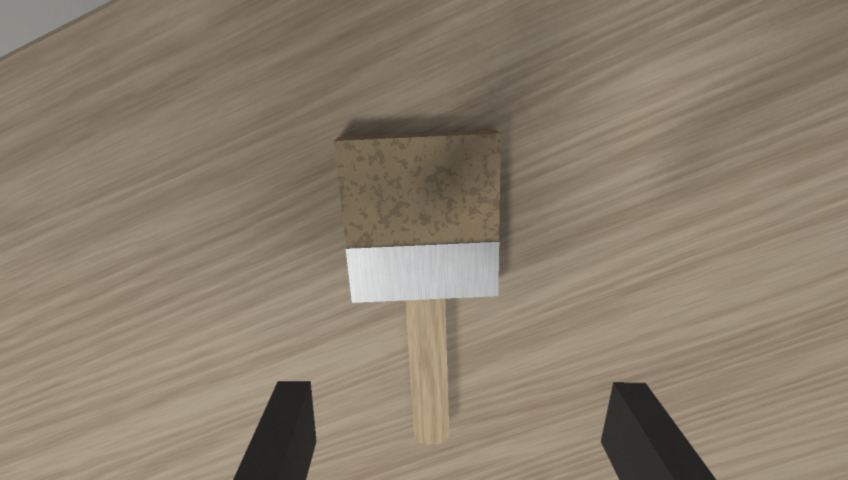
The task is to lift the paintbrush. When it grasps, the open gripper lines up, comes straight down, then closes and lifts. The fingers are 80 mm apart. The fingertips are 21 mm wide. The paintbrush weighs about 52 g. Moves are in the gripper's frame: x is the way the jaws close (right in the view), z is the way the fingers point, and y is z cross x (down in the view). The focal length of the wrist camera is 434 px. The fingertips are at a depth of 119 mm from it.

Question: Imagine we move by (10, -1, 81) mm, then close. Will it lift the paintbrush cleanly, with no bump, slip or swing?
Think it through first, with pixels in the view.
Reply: Open fingertips: (377, 275) and (555, 277)
Their height above the table: 9 mm
Way in: a finger hits the paintbrush at (358, 259).
Answer: No

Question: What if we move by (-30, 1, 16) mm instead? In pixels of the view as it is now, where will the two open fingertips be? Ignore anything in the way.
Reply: (228, 374) and (489, 375)

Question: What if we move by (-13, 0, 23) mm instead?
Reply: (291, 357) and (537, 358)

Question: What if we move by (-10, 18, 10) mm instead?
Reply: (292, 431) and (550, 432)

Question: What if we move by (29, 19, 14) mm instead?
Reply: (419, 425) and (666, 426)

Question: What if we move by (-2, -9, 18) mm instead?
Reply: (319, 343) and (581, 345)

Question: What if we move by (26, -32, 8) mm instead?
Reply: (411, 293) and (710, 295)

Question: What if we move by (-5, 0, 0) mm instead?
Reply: (294, 409) and (585, 410)
